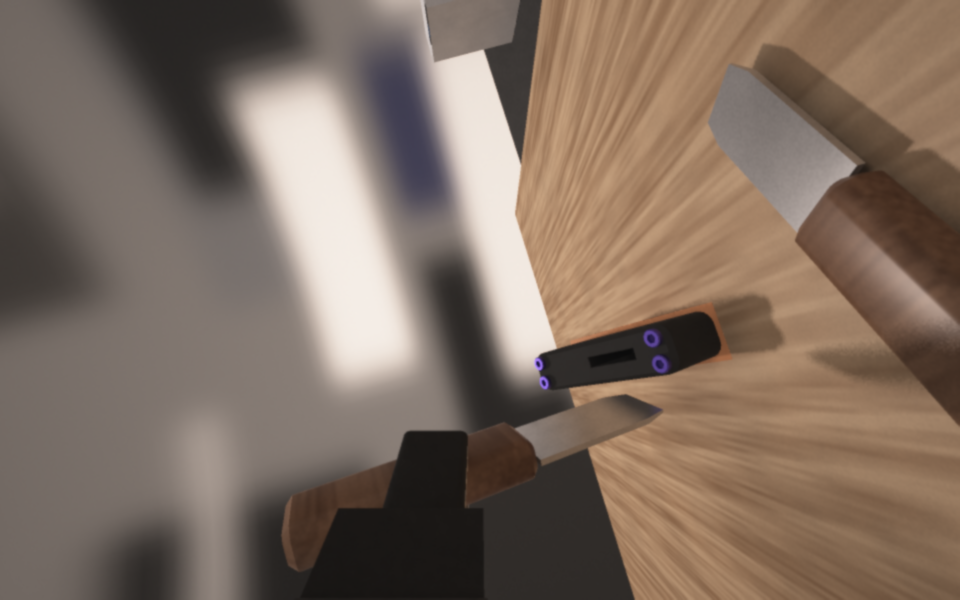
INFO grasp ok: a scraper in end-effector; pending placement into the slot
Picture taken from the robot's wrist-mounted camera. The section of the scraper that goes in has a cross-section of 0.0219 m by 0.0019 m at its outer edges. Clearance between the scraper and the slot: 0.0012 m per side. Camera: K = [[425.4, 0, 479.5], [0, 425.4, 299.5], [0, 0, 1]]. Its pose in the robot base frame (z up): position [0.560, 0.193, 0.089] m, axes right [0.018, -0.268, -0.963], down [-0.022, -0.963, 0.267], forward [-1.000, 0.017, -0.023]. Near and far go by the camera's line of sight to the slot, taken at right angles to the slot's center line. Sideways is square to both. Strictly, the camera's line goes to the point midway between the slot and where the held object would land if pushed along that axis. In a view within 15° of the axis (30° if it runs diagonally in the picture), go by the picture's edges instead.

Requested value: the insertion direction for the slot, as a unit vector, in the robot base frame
[-0.51, -0.06, -0.86]
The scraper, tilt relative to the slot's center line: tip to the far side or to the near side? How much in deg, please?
Near side, 12.9°
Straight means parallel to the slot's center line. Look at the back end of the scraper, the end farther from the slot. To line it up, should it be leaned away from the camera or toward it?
Toward it
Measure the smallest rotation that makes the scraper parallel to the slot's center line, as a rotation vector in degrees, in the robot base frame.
[-2, 13, 0]
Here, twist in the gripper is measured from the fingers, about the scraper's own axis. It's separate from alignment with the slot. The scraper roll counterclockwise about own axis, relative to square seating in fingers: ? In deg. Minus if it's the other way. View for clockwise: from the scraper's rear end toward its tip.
11.2
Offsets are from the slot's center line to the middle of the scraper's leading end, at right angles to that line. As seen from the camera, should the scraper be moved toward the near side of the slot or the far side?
far
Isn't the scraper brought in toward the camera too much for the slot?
Yes
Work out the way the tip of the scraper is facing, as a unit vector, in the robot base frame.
[-0.31, -0.03, -0.95]
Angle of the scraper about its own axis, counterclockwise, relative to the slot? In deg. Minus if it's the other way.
-17.3
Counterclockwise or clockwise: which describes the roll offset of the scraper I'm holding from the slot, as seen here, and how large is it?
Clockwise, 17.3°.
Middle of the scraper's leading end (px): (643, 402)
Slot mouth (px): (610, 358)
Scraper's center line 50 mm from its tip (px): (509, 452)
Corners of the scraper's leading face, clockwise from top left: (626, 394), (663, 409), (663, 412), (626, 396)
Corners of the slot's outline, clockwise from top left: (587, 357), (632, 348), (636, 359), (591, 367)
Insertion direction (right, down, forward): [0.83, -0.16, 0.53]
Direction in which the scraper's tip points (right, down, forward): [0.92, -0.21, 0.33]
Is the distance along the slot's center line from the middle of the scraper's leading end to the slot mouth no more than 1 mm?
No
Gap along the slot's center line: 15.2 mm
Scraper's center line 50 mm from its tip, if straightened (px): (527, 454)
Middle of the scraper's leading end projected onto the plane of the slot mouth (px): (671, 390)
